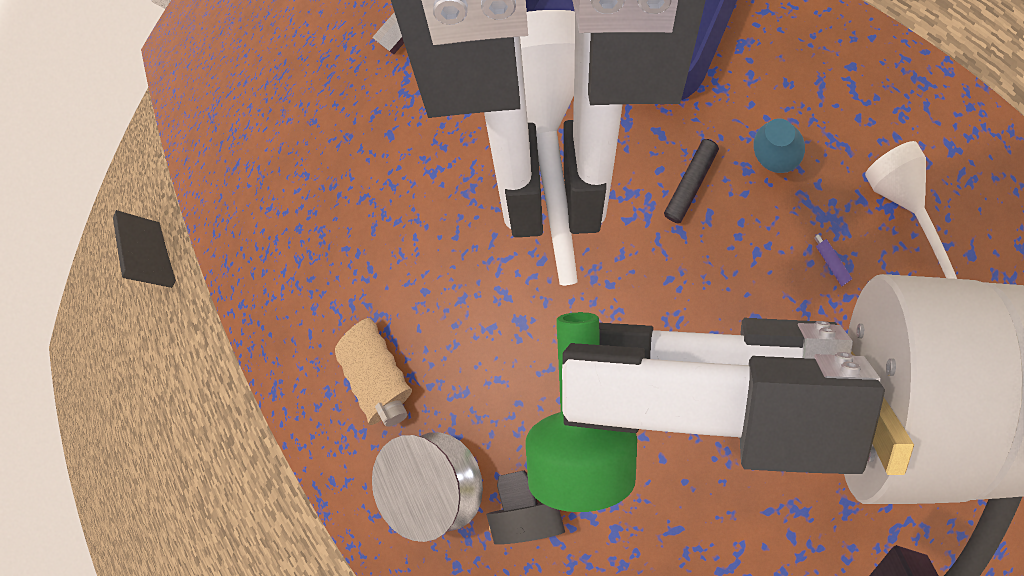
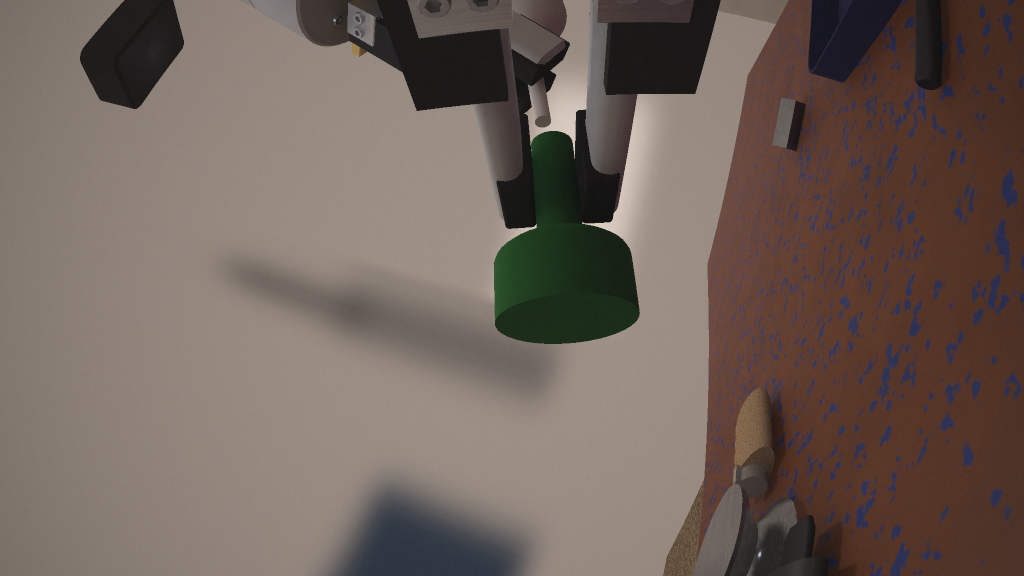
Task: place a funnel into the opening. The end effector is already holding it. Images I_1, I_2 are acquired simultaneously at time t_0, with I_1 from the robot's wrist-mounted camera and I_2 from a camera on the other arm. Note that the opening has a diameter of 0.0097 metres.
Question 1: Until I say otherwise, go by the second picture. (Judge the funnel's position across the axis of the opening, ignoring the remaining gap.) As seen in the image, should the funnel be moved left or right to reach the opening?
Right
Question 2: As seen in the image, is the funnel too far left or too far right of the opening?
Too far left
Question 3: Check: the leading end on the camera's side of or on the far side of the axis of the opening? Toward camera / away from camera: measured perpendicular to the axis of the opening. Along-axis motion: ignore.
far side
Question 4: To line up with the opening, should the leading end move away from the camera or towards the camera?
towards
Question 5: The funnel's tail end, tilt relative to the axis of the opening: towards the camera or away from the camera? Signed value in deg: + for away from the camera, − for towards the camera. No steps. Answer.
4
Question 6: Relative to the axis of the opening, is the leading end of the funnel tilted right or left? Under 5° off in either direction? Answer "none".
none
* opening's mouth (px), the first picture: (577, 317)
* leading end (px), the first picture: (568, 282)
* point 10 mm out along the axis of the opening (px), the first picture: (576, 287)
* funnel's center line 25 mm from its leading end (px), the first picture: (556, 204)
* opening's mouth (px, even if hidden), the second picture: (551, 143)
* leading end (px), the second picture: (543, 121)
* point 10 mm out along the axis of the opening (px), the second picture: (549, 121)
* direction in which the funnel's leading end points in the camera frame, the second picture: [0.08, 0.88, -0.46]
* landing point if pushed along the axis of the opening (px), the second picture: (545, 147)
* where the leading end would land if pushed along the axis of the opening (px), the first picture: (570, 319)
